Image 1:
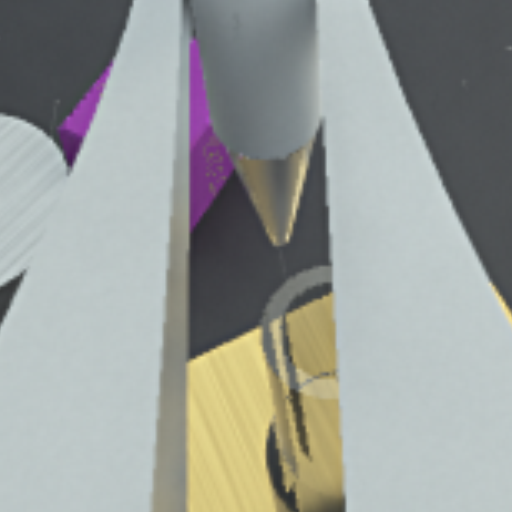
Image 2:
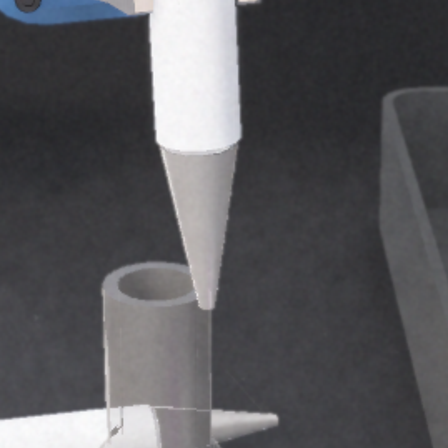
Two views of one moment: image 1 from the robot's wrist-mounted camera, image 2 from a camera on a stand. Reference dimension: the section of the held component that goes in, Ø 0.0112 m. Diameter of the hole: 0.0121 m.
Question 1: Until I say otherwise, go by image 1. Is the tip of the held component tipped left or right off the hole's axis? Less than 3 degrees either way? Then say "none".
none

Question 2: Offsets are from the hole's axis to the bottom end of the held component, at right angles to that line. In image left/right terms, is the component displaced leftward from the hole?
Yes

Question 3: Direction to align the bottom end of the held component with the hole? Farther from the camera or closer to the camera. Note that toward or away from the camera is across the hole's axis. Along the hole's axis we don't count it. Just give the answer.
Closer

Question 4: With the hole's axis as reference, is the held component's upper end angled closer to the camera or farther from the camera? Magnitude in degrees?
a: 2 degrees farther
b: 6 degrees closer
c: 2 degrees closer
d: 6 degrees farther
c
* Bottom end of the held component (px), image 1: (279, 237)
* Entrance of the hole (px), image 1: (332, 329)
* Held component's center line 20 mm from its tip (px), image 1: (269, 145)
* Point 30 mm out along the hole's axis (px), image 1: (314, 182)
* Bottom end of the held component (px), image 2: (207, 306)
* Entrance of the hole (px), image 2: (156, 284)
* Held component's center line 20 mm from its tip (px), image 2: (200, 180)
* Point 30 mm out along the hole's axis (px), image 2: (152, 101)
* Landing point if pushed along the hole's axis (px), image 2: (207, 314)
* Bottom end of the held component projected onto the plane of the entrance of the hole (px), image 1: (280, 242)

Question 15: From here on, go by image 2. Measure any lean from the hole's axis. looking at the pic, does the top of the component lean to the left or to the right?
left

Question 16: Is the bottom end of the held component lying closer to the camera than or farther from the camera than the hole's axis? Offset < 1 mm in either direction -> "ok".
Closer

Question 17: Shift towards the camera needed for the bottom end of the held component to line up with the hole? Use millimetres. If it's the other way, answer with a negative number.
-10.8
